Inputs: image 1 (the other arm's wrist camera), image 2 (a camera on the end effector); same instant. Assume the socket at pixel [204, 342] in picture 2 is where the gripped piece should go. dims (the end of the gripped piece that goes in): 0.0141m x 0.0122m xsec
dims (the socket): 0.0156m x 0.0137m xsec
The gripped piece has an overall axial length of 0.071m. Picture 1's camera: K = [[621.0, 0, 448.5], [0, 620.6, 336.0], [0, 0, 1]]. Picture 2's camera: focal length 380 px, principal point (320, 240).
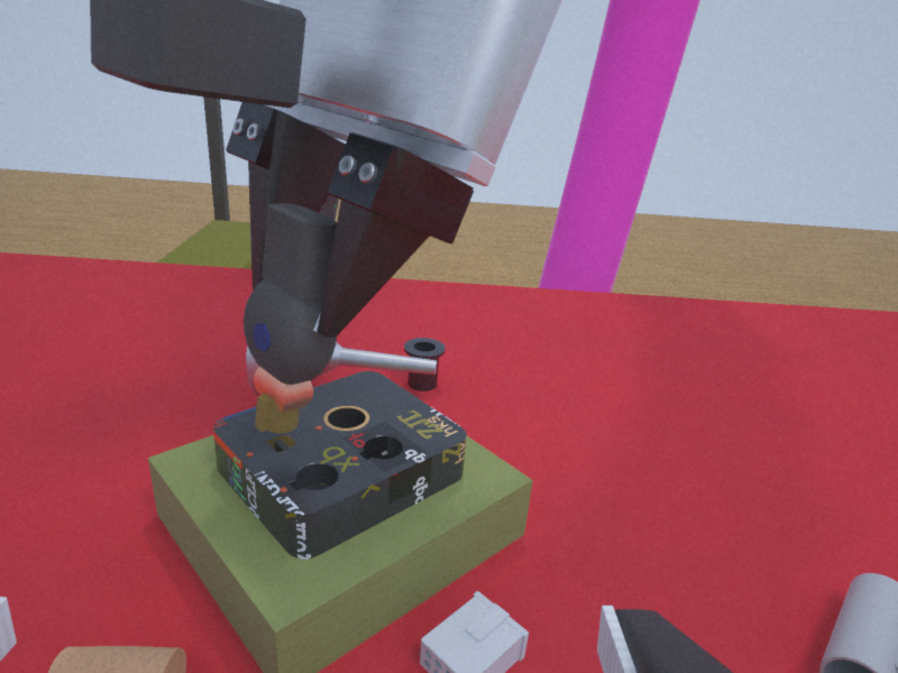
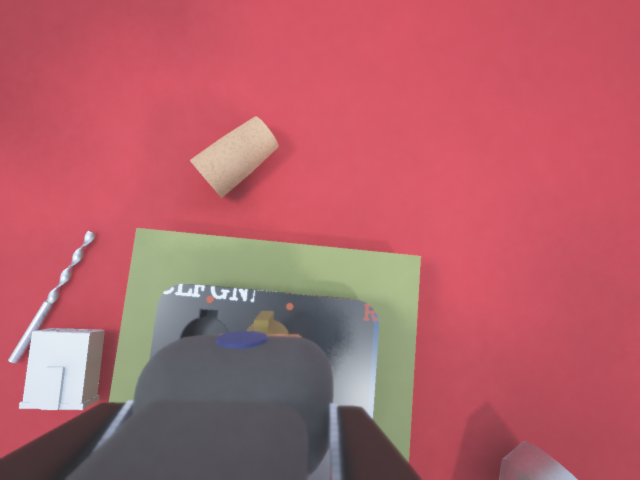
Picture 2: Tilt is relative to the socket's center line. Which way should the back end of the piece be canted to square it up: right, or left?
It should be canted right.

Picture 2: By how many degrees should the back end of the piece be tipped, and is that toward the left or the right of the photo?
3°, toward the right.

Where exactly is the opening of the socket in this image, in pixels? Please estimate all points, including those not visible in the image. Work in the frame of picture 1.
(316, 475)

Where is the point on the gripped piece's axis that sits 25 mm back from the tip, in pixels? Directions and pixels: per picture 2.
(249, 379)

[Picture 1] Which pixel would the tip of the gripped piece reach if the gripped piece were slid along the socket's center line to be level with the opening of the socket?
(280, 452)

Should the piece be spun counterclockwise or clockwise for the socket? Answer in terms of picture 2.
Clockwise

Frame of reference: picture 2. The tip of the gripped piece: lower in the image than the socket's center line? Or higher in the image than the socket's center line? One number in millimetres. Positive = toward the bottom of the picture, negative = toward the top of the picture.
-1

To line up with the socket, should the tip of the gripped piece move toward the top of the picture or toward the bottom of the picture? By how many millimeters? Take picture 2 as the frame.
1 mm down

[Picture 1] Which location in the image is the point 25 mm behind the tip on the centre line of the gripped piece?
(286, 355)

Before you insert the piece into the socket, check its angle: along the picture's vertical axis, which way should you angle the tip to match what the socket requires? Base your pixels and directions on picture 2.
Down

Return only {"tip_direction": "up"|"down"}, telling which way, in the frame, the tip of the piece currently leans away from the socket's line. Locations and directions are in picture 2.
{"tip_direction": "up"}

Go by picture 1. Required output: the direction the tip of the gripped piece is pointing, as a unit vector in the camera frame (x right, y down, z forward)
[-0.20, 0.91, 0.36]

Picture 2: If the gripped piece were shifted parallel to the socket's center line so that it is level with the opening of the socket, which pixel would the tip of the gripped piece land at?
(270, 336)

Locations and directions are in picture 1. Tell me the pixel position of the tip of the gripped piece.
(279, 423)

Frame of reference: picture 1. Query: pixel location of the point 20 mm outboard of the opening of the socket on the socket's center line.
(315, 423)

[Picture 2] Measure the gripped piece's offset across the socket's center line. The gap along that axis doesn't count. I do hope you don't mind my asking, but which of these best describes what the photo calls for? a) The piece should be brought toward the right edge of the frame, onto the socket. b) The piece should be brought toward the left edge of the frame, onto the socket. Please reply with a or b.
b

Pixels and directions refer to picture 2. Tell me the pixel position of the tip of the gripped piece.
(267, 342)

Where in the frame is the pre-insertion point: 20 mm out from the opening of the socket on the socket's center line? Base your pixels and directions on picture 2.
(183, 354)

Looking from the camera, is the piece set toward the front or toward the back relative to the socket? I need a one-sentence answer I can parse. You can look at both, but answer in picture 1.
It is set toward the back.

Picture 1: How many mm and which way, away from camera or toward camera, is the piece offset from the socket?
14 mm away from the camera.

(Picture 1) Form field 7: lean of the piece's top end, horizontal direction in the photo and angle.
Right, 8°

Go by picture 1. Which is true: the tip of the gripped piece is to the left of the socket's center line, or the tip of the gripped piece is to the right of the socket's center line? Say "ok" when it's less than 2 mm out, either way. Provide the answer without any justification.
left

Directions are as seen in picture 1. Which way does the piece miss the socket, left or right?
left
